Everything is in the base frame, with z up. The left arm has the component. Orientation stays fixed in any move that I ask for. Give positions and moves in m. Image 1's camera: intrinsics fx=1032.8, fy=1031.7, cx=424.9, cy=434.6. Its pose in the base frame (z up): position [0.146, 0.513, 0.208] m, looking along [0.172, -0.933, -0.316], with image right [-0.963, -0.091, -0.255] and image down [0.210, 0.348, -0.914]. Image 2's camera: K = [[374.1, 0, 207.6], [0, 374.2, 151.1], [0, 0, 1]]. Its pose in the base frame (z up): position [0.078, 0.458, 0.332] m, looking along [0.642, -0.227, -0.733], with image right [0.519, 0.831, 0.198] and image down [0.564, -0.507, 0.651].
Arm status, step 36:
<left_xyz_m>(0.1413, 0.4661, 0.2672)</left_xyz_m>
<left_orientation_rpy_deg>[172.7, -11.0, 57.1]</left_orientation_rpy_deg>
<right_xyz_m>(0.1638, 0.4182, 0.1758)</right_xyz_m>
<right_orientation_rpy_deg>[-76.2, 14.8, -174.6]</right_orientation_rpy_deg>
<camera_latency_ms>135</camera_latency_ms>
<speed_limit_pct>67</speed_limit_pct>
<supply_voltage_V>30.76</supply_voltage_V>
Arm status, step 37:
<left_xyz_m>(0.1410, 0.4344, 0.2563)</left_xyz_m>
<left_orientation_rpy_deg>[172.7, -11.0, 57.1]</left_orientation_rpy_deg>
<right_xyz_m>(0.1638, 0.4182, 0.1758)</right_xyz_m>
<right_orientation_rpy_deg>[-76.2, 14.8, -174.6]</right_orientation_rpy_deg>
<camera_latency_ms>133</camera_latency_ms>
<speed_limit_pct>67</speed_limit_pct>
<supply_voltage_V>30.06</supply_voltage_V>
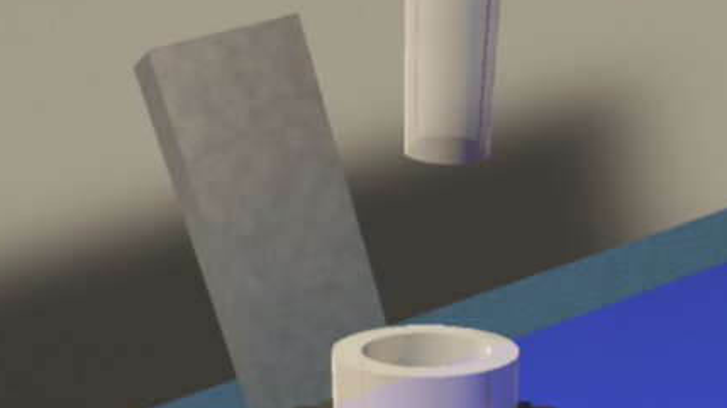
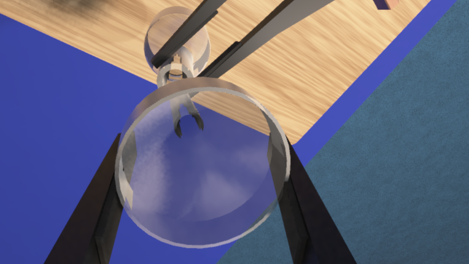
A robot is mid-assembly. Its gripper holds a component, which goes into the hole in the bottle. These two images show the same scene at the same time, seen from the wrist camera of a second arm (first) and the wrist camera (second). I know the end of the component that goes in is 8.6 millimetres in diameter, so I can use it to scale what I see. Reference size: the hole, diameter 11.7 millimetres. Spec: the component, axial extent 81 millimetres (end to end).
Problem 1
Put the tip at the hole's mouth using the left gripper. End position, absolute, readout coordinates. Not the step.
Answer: (0.1474, 0.4323, 0.2400)

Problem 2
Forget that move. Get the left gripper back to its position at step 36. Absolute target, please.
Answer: (0.1413, 0.4661, 0.2672)
